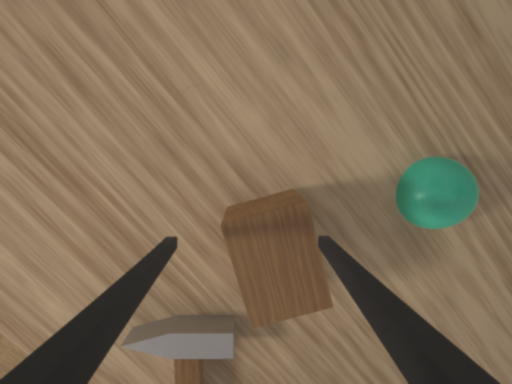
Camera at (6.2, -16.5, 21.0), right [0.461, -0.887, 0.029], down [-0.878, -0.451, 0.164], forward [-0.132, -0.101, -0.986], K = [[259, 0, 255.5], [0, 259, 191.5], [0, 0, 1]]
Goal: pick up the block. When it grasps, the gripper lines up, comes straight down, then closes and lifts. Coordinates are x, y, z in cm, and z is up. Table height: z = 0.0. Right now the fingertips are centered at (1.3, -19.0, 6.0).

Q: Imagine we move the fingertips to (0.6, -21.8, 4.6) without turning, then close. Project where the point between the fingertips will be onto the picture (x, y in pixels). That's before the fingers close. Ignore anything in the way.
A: (280, 260)

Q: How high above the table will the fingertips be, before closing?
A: 4.6 cm

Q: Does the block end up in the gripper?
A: Yes

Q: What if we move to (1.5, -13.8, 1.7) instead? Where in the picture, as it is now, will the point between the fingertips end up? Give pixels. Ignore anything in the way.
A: (187, 188)

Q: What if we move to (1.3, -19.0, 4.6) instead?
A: (248, 233)

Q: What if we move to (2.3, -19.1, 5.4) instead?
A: (257, 225)

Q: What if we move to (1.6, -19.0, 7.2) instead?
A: (250, 244)
